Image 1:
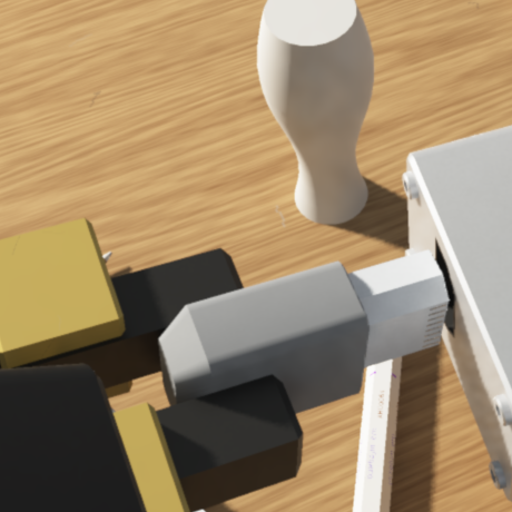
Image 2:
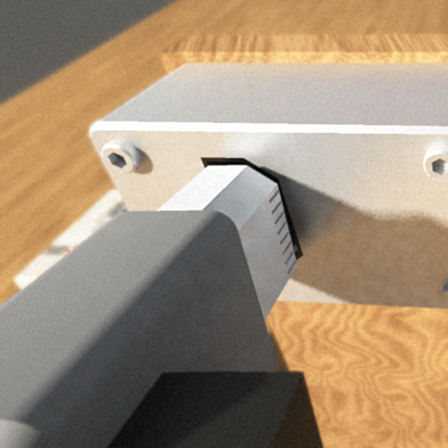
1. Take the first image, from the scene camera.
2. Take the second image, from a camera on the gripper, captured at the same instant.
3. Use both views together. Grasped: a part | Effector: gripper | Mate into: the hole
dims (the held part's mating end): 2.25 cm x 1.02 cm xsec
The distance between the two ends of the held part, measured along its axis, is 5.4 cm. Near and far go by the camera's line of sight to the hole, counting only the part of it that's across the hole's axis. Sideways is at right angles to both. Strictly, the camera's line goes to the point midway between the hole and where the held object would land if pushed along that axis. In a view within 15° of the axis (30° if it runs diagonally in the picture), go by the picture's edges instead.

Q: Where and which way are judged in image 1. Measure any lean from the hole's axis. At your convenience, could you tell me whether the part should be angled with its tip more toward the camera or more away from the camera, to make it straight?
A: Toward

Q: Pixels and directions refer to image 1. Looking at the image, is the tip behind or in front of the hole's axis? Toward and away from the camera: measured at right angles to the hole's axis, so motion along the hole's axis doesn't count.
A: In front

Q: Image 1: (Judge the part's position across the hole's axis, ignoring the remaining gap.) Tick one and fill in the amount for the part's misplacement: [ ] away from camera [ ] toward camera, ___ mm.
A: Toward camera, 1.3 mm

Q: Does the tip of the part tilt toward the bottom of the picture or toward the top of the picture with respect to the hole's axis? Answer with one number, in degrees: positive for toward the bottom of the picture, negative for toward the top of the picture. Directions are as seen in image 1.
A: -0.5
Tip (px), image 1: [434, 302]
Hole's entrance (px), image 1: [445, 293]
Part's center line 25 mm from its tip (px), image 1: [315, 338]
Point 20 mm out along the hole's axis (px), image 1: [349, 322]
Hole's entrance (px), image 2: [258, 217]
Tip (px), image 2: [257, 226]
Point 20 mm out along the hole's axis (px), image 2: [190, 308]
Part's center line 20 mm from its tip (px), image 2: [192, 308]
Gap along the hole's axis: 2.8 mm
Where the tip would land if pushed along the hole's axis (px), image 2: [265, 215]
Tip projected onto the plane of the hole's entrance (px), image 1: [447, 298]

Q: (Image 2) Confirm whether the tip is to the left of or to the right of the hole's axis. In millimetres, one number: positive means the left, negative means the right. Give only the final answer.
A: -0.8
